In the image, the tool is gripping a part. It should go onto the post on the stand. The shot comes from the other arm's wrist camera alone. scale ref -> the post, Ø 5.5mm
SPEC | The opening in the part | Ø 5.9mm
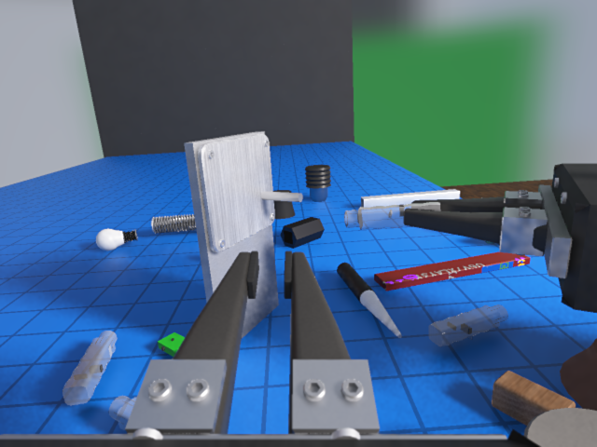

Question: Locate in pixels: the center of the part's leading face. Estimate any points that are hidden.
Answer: (346, 219)
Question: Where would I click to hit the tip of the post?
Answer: (300, 197)
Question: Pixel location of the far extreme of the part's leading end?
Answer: (348, 219)
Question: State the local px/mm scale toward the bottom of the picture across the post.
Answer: 1.7
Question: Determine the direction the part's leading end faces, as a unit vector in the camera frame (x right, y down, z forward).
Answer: [-0.94, 0.06, 0.33]
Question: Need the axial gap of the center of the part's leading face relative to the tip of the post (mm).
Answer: 28.9
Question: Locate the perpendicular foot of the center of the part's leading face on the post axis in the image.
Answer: (345, 200)
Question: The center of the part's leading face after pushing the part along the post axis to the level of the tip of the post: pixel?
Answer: (301, 215)
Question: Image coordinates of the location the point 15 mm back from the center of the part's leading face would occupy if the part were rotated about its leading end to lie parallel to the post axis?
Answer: (371, 221)
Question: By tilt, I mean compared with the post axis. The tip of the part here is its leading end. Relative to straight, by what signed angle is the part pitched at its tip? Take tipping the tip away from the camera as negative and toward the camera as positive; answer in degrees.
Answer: +8.3°
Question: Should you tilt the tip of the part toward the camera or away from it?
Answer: away
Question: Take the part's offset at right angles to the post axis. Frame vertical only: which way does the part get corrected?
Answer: Toward the top
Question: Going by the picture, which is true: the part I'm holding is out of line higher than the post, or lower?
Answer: lower
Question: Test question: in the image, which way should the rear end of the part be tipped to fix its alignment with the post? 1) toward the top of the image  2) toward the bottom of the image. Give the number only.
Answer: 2
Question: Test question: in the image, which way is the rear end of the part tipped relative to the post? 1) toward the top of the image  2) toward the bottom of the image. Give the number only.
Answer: 1
